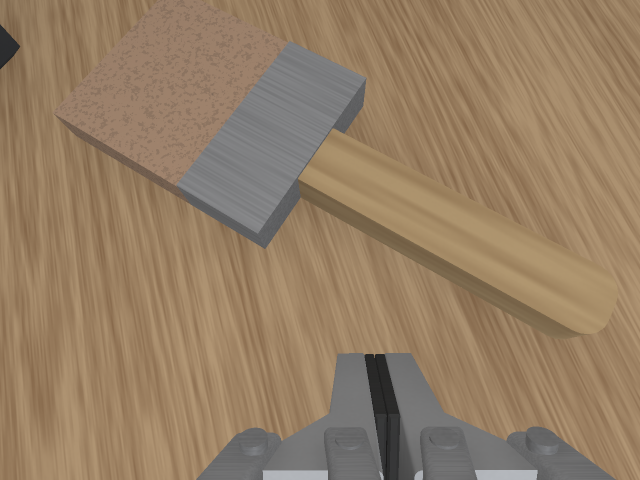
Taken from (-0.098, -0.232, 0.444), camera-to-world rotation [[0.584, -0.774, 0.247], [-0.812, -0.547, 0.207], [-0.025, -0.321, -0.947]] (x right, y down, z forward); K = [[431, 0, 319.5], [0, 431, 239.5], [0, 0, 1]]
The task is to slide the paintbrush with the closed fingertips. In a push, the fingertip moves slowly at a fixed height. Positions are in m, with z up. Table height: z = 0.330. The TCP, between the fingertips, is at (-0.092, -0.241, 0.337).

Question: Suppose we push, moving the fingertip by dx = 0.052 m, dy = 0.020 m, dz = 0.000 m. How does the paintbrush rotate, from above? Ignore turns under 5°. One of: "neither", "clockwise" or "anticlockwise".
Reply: anticlockwise

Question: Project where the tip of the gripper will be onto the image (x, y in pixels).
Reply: (419, 177)

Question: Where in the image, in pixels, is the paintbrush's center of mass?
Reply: (287, 147)
